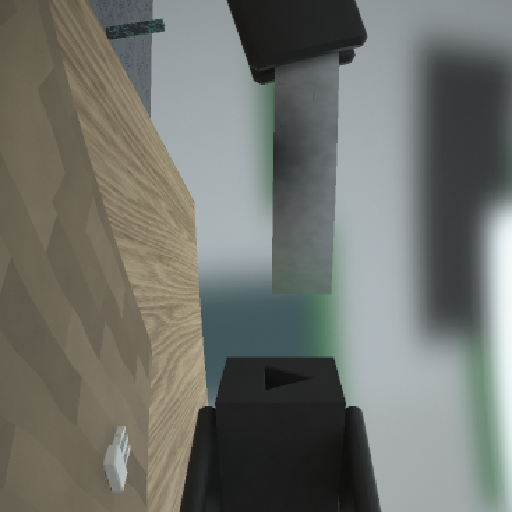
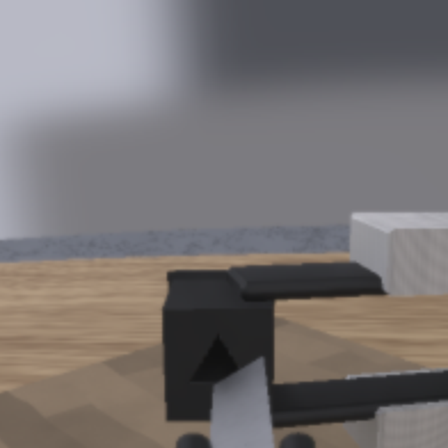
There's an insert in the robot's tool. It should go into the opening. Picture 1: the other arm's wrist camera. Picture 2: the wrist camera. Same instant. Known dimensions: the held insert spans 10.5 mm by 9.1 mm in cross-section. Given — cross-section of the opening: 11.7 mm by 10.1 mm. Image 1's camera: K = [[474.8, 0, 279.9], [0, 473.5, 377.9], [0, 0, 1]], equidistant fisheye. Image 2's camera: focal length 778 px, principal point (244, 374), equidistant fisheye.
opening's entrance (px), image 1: (280, 377)
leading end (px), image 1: (300, 289)
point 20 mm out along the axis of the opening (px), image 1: (280, 284)
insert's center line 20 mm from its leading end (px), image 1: (303, 179)
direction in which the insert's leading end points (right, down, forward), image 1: [-0.02, 0.90, 0.43]
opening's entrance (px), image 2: (218, 366)
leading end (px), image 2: (247, 384)
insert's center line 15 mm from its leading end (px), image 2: (248, 414)
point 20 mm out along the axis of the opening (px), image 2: (215, 402)
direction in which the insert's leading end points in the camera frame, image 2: [-0.01, -0.32, 0.95]
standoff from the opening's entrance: 20.4 mm
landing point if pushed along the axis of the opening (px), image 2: (246, 349)
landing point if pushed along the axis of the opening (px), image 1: (298, 389)
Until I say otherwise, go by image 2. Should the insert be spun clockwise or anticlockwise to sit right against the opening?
anticlockwise
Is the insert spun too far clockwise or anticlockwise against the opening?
clockwise
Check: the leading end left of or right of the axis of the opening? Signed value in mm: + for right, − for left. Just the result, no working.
5.7
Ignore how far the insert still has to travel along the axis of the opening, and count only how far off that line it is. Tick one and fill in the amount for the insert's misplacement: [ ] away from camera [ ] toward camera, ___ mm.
Toward camera, 3.9 mm
